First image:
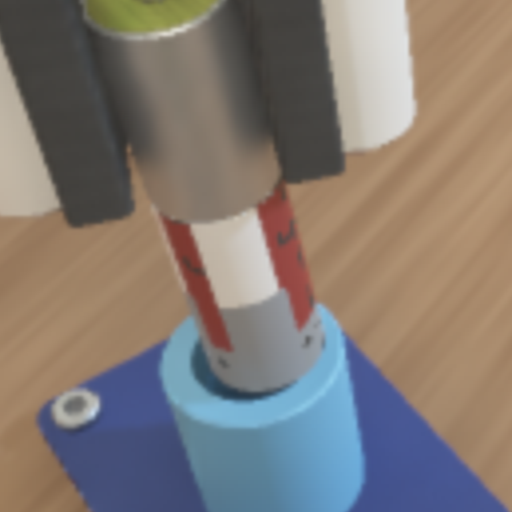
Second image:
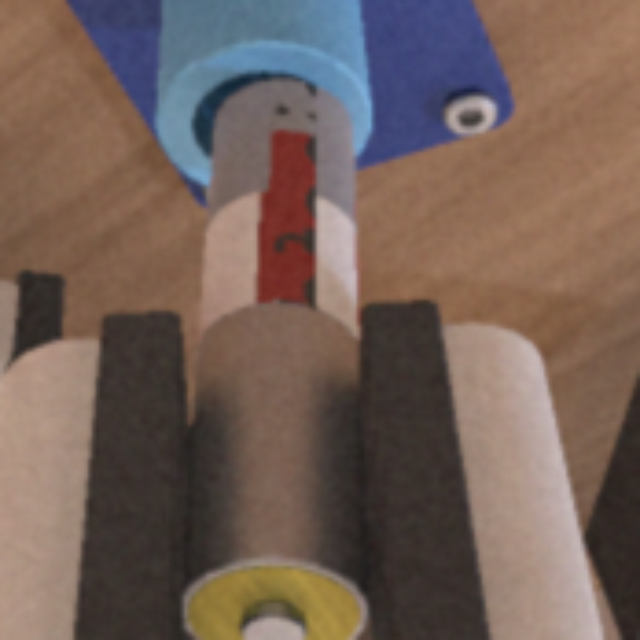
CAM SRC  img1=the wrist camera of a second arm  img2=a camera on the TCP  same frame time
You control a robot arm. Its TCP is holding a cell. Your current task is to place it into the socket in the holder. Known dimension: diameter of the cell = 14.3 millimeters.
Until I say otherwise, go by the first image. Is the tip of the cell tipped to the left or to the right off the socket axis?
Right

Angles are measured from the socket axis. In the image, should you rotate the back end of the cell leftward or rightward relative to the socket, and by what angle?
Rightward, 3°

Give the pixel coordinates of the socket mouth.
[252, 353]

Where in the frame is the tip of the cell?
[267, 347]

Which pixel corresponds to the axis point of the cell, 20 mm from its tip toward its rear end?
[230, 228]

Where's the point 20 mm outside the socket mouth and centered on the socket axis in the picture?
[222, 234]

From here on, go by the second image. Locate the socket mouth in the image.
[264, 125]

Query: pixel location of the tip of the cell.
[283, 128]

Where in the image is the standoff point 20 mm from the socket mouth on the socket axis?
[269, 284]

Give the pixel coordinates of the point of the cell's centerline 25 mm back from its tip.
[279, 332]

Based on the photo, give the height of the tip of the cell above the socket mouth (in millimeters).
0 mm

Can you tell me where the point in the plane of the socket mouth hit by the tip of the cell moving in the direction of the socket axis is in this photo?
[283, 125]

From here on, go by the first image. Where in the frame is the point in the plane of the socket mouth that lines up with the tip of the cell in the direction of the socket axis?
[268, 350]
